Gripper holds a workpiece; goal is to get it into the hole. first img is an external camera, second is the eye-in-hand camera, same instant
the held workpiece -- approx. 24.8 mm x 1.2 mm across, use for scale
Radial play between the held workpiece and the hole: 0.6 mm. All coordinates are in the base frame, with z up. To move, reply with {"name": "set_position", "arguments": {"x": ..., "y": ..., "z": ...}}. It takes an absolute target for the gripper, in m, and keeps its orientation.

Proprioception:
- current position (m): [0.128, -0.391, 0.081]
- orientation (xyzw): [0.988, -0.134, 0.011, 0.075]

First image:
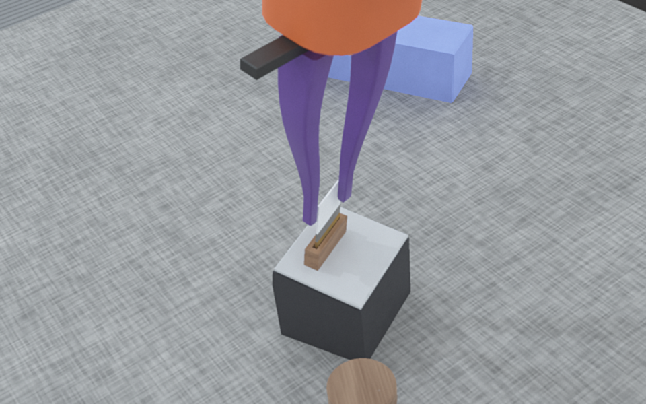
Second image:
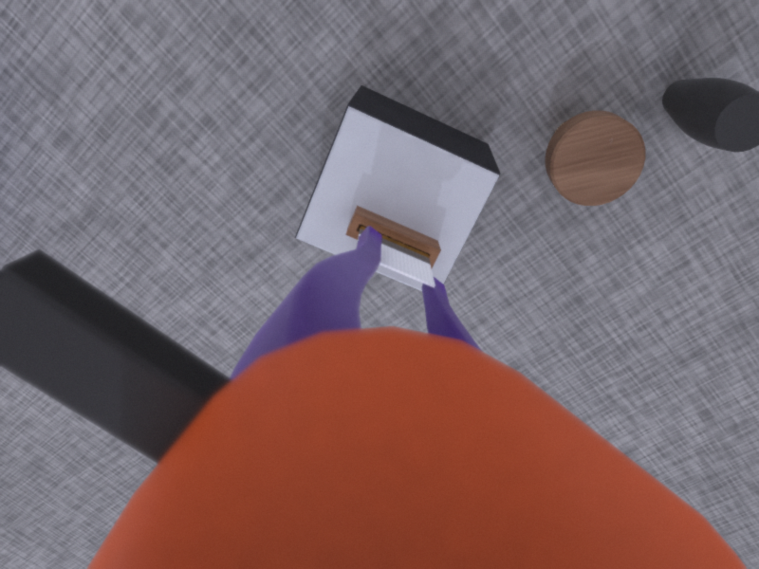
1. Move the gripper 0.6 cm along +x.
{"name": "set_position", "arguments": {"x": 0.134, "y": -0.391, "z": 0.081}}
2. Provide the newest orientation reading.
[0.988, -0.134, 0.011, 0.075]
